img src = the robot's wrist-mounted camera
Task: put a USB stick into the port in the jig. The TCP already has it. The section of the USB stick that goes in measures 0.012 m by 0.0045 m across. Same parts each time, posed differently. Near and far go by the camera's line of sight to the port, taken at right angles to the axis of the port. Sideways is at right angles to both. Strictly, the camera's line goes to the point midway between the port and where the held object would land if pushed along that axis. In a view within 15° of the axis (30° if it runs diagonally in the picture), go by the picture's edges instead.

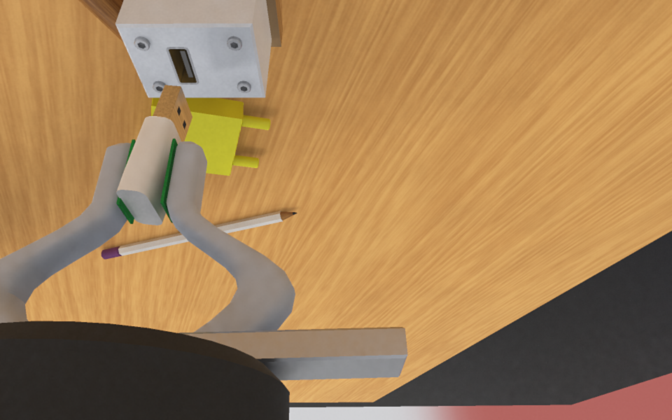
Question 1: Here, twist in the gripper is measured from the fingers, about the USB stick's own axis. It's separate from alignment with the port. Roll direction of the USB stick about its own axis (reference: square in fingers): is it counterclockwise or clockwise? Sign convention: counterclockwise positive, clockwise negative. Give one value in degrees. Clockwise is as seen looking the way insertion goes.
0

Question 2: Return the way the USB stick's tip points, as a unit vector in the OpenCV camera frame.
[0.11, -0.85, 0.51]

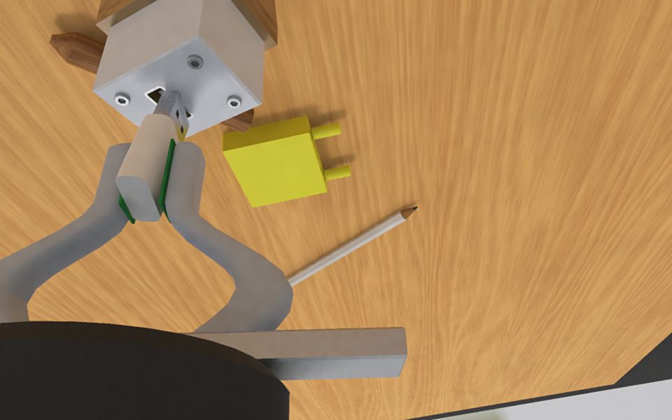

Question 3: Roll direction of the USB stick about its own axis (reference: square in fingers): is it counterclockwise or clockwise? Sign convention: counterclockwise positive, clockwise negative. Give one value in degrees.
-1

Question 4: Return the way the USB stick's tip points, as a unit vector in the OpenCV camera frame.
[0.05, -0.75, 0.66]

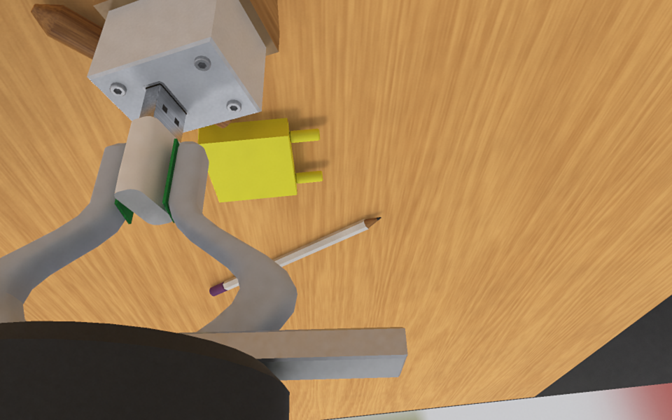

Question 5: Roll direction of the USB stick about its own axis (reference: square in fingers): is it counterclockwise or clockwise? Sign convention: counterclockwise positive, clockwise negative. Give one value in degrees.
19

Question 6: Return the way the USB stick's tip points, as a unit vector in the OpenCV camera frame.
[-0.02, -0.85, 0.53]

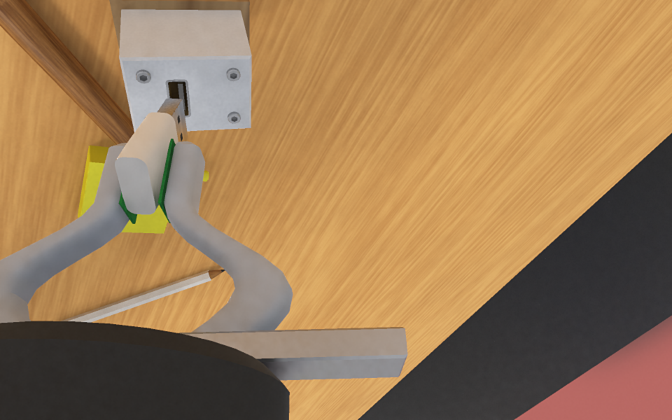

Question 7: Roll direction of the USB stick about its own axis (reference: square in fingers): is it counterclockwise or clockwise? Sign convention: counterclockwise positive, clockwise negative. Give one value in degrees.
-4

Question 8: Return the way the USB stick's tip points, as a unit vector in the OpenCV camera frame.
[0.03, -0.60, 0.80]

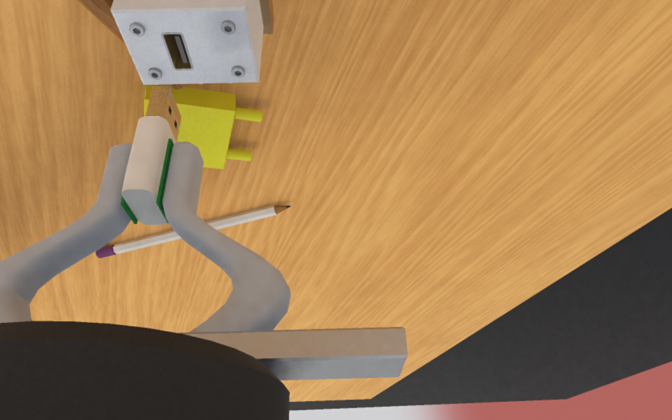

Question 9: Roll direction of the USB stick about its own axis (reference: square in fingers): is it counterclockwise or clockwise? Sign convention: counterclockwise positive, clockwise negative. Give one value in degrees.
0

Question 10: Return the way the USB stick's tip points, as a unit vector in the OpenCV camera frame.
[-0.02, -0.85, 0.53]

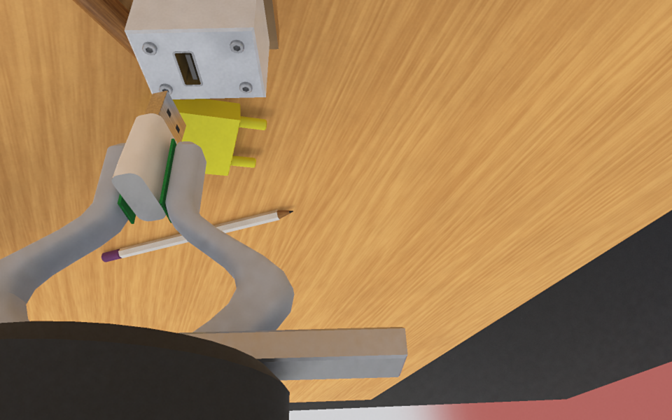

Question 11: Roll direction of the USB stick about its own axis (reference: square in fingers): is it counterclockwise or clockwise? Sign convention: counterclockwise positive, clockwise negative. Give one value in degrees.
11

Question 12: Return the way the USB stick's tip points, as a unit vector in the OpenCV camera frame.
[-0.02, -0.73, 0.68]

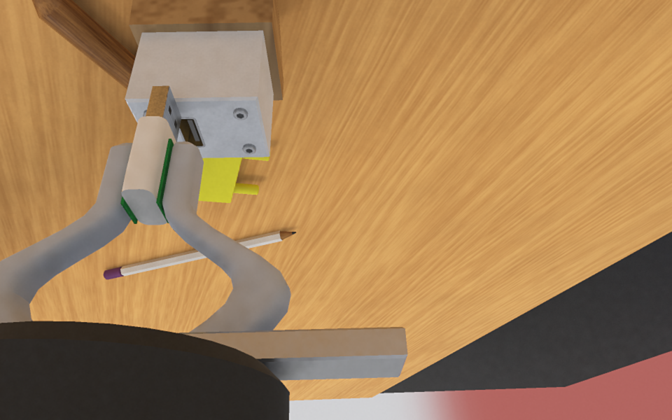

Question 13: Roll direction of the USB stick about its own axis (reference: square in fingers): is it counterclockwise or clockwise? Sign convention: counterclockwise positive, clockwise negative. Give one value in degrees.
0

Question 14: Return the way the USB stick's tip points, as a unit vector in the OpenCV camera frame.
[-0.02, -0.85, 0.53]

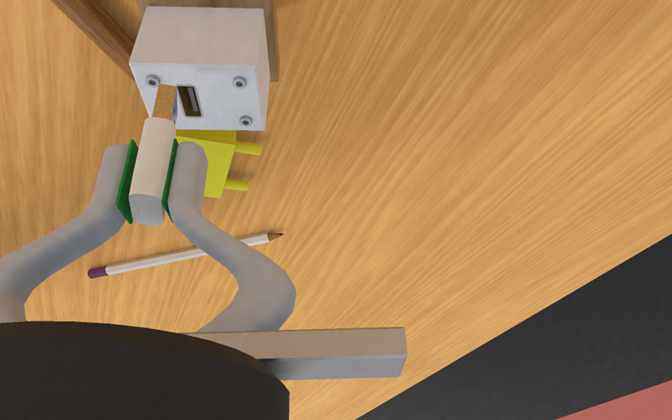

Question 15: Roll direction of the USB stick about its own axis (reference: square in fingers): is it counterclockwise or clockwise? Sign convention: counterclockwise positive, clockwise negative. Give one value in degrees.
-15

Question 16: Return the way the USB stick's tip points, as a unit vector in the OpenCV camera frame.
[-0.01, -0.88, 0.48]
